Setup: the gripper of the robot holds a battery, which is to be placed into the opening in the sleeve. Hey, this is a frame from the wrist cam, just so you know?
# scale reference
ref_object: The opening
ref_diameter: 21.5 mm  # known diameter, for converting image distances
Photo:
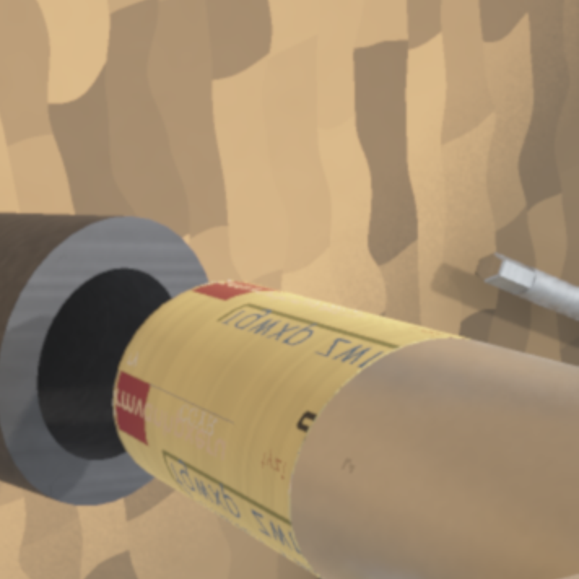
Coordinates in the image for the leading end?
(209, 385)
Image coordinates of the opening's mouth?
(112, 366)
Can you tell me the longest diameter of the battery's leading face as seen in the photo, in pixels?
217 px
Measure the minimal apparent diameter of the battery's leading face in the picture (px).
176 px
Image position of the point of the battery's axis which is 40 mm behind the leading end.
(527, 520)
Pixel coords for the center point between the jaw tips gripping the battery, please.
(574, 575)
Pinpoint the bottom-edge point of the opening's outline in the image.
(89, 460)
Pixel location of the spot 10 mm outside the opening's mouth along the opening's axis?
(182, 379)
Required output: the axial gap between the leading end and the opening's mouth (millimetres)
13.3 mm
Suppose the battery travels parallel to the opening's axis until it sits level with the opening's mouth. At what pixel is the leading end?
(113, 367)
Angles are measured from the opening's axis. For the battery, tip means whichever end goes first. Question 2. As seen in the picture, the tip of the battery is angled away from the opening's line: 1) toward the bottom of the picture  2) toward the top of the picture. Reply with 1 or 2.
2
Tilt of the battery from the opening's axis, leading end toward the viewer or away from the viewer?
away
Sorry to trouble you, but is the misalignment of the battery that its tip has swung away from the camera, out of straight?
Yes
